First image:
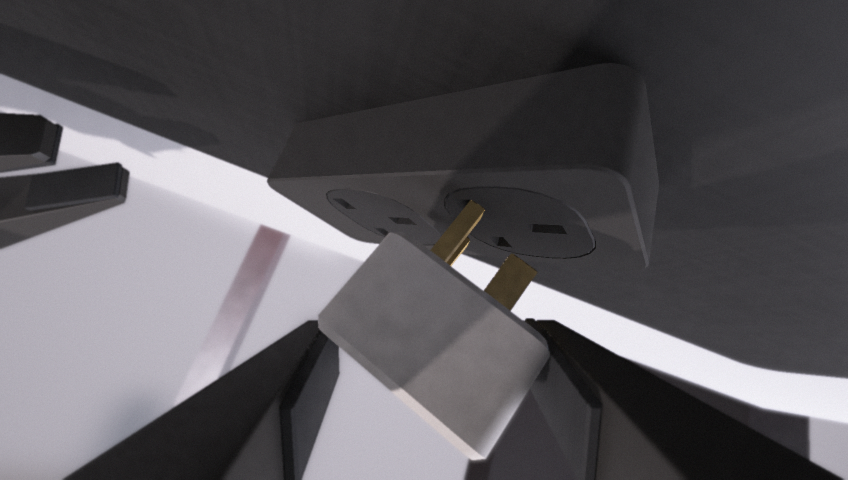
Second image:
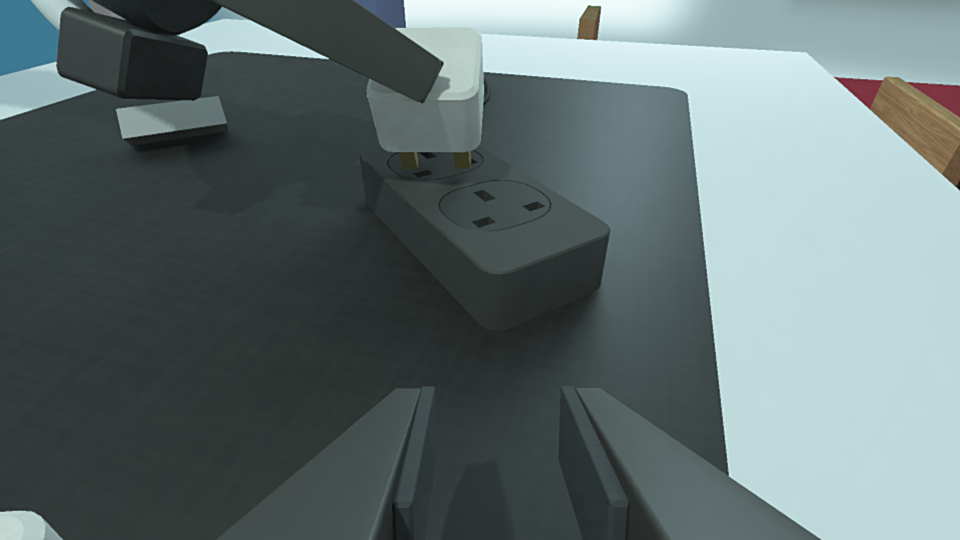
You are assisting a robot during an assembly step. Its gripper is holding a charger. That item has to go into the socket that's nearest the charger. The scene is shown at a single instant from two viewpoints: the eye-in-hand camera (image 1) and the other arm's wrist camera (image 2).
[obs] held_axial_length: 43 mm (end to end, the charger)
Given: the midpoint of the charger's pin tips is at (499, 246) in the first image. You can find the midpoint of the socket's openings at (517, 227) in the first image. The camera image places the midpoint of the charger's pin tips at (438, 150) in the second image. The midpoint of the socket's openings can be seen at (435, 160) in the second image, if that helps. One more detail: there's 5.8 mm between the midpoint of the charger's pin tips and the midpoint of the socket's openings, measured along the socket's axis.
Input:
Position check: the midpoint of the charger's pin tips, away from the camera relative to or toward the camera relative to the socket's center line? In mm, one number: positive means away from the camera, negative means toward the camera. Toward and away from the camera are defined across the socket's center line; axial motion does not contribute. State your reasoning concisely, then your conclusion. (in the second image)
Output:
The second image: leading end at (438, 150), socket at (435, 160)
The first image: leading end at (499, 246), socket at (517, 227)
Let g be the gap along the axis, d the offset away from the second image's camera, and s the offset to the right in the second image
s ≈ 1.6 mm
In the second image it looks 4.0 mm out along the axis: 0.92 g + 0.39 d = 4.0
In the first image it looks -3.4 mm across the axis (right is positive): 1.0 d - 0.03 s = -3.4
Solving: g = 5.8 mm, d = -3.4 mm
Answer: -3.4
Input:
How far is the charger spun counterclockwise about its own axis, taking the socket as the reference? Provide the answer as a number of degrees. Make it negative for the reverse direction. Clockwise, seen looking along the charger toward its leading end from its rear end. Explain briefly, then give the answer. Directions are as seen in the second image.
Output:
Across its leading end, its midline runs from (406, 150) to (471, 150)
Matched to the socket, that would run from (409, 164) to (466, 137)
So it's rolled about 35° clockwise
Answer: -35
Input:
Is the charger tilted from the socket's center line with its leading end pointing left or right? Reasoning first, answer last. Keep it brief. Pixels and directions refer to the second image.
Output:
Leading end at (438, 150)
20 mm back along its center line: (433, 112)
If it were straight, that would be at (436, 103)
The difference has a component of 3.6 px left
At about 2.51 px/mm, that's 3.6 / 2.51 = 1.4 mm
Its rear end leans asin(1.4 / 20) = 4° that way, so its leading end points right
Answer: Right
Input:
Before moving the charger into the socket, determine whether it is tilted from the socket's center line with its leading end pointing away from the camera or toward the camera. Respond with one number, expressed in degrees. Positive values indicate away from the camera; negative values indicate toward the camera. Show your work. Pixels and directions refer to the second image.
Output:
If it were straight, the charger would be seen about 68° from end-on
It's seen about 48° from end-on
Its rear end leans 68 - 48 = 20° toward the camera, so its leading end points away from the camera
Answer: 20
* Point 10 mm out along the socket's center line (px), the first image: (508, 262)
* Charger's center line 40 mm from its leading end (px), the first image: (403, 374)
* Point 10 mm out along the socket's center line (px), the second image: (434, 138)
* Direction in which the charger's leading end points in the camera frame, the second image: [0.04, 0.56, 0.83]
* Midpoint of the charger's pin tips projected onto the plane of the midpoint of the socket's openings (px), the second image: (439, 163)
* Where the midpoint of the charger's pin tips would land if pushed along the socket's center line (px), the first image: (504, 226)
